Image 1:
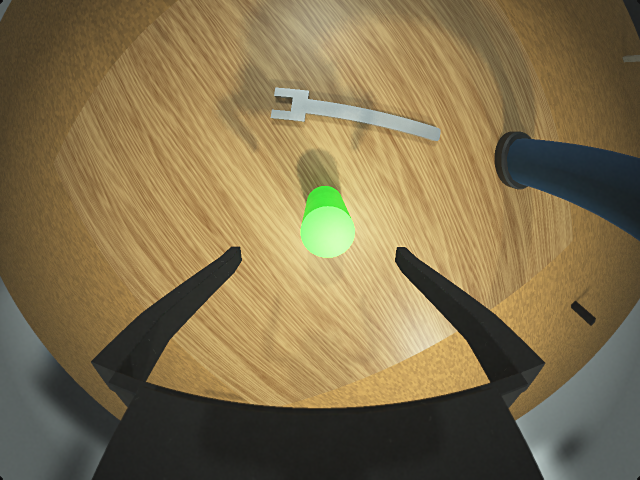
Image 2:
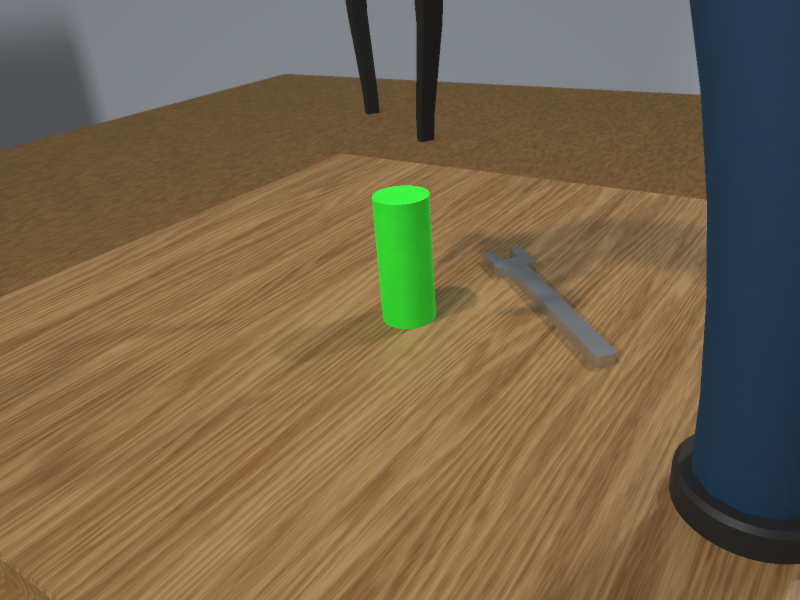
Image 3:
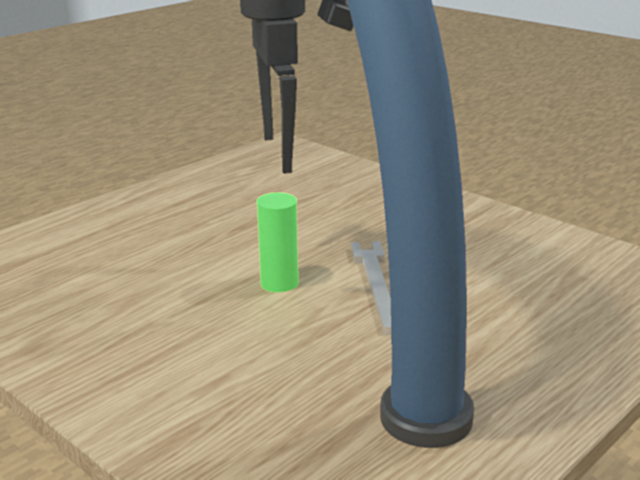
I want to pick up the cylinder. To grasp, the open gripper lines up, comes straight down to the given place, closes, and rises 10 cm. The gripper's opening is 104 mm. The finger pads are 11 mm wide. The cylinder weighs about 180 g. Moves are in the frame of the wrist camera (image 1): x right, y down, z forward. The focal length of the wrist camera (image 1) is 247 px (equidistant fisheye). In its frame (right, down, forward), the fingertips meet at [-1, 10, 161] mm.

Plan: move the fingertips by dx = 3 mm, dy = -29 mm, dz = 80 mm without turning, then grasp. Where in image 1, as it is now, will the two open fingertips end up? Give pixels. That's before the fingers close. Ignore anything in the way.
[269, 220] and [374, 220]

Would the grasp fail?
No.
